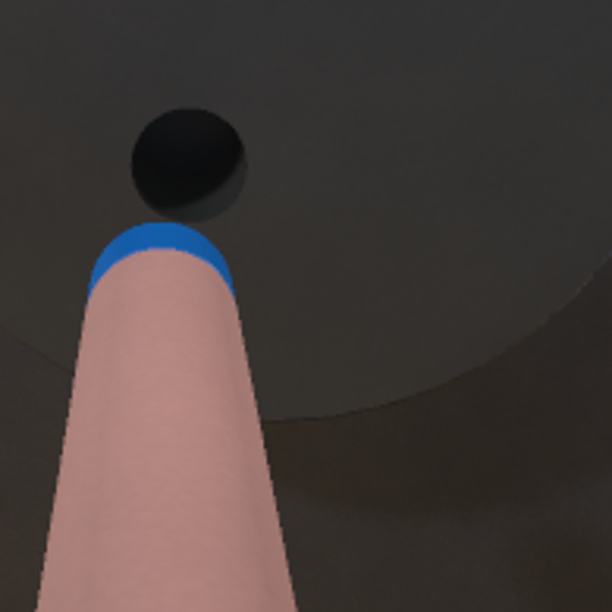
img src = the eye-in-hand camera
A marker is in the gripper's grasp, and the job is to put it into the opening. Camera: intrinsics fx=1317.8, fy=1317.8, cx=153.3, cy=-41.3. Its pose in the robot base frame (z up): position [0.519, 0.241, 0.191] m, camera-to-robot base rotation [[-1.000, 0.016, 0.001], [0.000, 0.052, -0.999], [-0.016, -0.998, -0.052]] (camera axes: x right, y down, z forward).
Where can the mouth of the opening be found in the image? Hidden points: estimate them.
[189, 165]

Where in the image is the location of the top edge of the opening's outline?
[189, 107]

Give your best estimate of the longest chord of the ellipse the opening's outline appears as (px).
116 px

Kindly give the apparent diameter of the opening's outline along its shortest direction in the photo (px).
114 px

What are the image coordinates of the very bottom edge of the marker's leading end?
[160, 349]

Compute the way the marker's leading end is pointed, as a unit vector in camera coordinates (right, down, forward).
[0.00, -0.05, 1.00]

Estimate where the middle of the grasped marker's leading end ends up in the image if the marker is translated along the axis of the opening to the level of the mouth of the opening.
[159, 194]

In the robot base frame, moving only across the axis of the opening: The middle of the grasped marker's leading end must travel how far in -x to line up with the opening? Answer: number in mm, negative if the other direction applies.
4

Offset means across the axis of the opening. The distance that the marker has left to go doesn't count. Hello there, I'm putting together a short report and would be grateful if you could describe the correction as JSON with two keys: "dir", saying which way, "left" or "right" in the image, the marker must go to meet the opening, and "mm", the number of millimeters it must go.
{"dir": "right", "mm": 4}

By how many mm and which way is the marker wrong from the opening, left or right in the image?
4 mm left

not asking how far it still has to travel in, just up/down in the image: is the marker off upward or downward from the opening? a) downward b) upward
a

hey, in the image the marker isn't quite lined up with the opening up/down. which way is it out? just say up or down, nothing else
down

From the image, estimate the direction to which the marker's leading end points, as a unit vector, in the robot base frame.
[0.00, -1.00, 0.00]

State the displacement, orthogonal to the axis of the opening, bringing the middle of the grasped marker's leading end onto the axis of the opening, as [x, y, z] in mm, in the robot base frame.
[-4.1, 0.0, 3.8]
